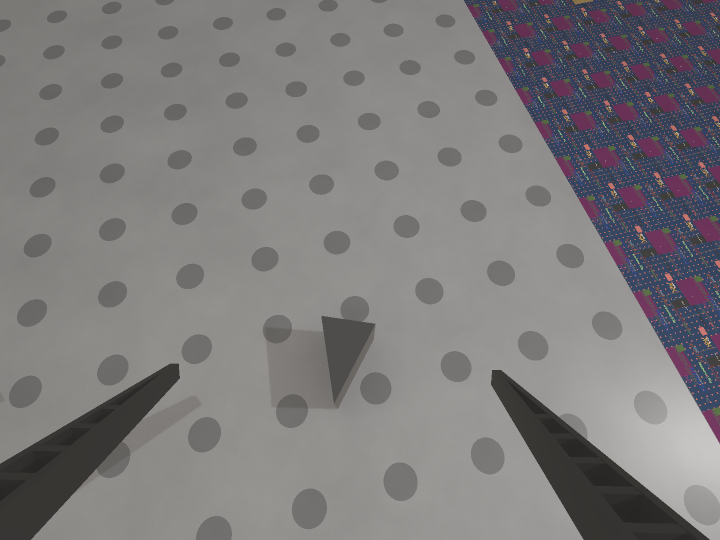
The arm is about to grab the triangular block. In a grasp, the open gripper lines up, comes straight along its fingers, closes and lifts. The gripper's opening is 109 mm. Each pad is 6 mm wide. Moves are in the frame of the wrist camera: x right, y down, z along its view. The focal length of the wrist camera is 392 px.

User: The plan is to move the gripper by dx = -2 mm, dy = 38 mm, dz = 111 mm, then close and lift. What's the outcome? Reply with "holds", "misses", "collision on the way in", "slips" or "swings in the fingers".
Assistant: holds
